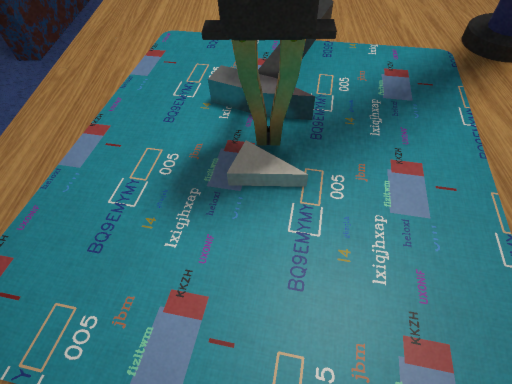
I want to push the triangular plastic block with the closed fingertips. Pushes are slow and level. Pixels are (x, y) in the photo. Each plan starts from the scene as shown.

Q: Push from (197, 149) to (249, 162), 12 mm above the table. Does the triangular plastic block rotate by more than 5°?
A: No.

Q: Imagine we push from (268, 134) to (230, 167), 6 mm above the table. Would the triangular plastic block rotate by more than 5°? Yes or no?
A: Yes

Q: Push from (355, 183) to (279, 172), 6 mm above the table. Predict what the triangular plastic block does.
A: It slides, and turns clockwise by about 30° (seen from above).

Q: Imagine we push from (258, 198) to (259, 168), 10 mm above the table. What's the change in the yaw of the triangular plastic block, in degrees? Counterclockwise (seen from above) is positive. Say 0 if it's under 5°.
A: 0

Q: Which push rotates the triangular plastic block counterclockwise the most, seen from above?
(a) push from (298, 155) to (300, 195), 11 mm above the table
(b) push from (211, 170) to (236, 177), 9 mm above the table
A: (b)
